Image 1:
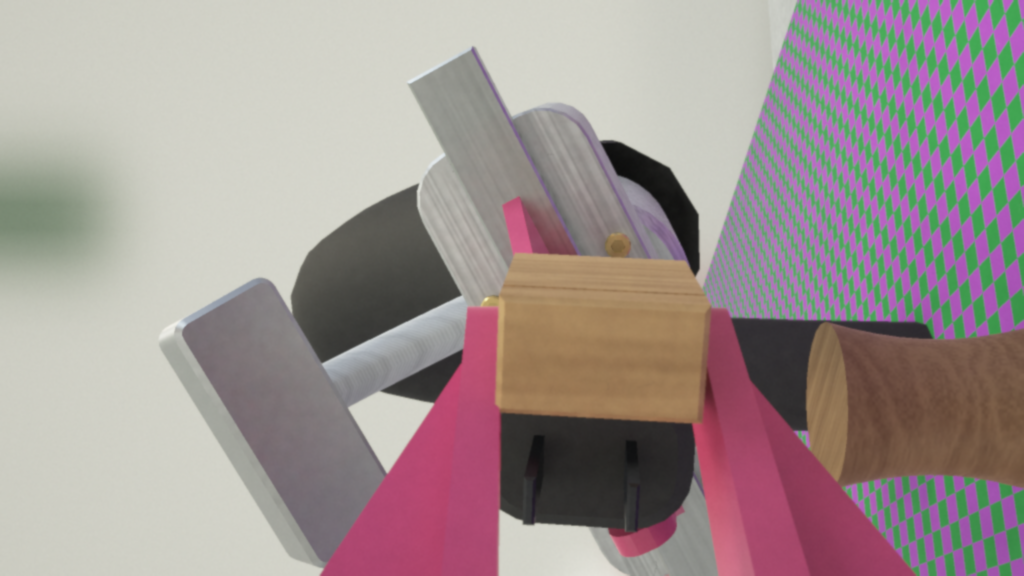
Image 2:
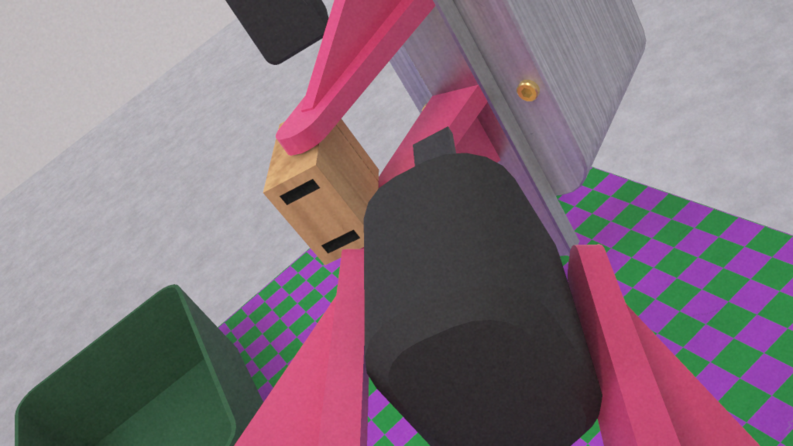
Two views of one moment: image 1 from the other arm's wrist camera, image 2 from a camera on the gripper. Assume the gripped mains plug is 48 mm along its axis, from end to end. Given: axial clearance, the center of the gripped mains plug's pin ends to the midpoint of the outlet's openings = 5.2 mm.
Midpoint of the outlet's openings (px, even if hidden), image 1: (597, 305)
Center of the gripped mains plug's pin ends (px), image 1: (580, 505)
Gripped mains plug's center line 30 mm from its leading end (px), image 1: (586, 432)
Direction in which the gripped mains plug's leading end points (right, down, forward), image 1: [-0.09, 0.16, -0.98]
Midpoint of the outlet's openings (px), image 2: (320, 217)
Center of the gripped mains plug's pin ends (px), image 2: (451, 166)
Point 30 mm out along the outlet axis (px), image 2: (304, 339)
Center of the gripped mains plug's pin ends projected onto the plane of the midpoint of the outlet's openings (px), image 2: (450, 149)
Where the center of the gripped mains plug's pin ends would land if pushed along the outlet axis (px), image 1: (580, 523)
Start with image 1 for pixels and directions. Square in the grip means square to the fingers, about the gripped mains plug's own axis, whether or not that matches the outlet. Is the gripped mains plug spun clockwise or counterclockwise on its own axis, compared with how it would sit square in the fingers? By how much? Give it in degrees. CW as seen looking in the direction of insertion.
Counterclockwise, 30°
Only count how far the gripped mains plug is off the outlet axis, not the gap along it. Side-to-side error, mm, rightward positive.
-2.5 mm
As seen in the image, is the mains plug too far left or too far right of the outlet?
Too far left
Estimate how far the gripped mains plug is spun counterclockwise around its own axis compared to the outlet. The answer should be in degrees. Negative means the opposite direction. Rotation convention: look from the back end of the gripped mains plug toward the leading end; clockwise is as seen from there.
-1
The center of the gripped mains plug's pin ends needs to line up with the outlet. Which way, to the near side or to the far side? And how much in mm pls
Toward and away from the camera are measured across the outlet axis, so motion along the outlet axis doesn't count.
Near side, 26.2 mm
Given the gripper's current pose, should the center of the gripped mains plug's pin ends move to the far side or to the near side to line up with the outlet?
Near side
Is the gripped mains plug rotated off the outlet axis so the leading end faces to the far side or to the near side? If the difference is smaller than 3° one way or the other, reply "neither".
neither
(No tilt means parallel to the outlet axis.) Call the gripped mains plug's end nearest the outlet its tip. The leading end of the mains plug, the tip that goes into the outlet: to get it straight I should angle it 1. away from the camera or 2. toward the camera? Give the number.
1
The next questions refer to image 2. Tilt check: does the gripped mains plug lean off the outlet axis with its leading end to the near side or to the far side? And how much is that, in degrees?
0°
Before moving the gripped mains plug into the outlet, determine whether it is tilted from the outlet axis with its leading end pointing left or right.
Left
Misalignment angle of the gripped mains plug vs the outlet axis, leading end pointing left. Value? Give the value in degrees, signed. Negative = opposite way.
2
